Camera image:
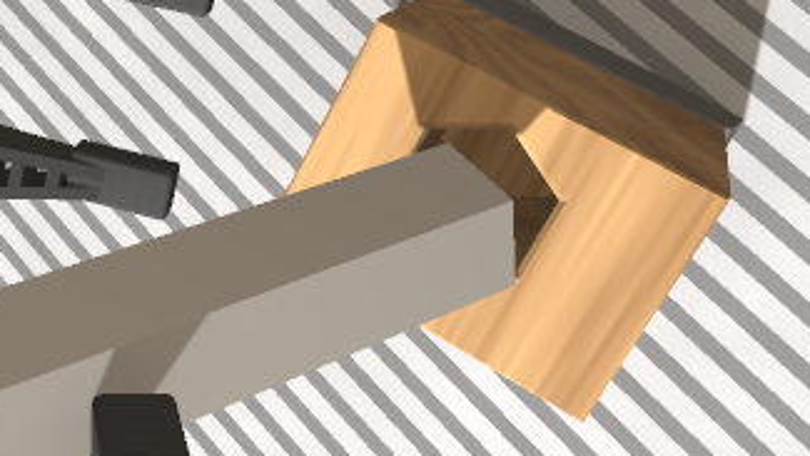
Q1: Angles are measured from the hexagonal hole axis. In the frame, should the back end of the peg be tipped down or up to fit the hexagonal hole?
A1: up
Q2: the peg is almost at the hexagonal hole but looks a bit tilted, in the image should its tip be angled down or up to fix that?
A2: its tip should be angled down.
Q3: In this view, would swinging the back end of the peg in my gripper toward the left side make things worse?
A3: Yes
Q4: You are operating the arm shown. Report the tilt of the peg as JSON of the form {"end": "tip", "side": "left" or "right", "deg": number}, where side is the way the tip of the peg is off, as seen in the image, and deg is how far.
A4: {"end": "tip", "side": "right", "deg": 30}
